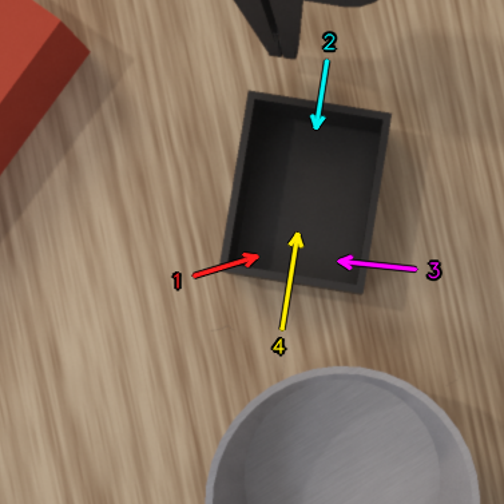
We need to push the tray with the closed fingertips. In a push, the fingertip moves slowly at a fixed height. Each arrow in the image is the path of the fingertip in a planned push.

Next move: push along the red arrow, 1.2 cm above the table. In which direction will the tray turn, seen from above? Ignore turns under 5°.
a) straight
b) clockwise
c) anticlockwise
c
